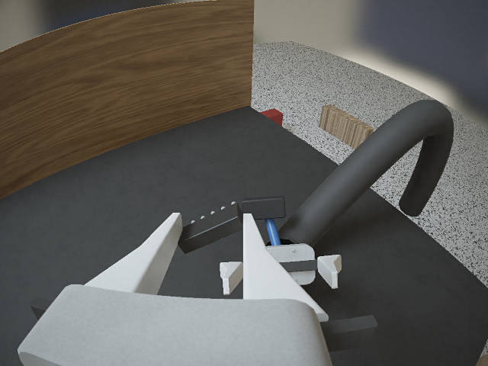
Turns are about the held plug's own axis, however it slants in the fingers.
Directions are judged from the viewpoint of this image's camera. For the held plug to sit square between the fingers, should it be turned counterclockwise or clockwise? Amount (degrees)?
26° clockwise
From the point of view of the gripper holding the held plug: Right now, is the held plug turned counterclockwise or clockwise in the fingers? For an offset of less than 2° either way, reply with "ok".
counterclockwise
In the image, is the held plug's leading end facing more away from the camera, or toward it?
away
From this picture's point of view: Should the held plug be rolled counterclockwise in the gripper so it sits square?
no
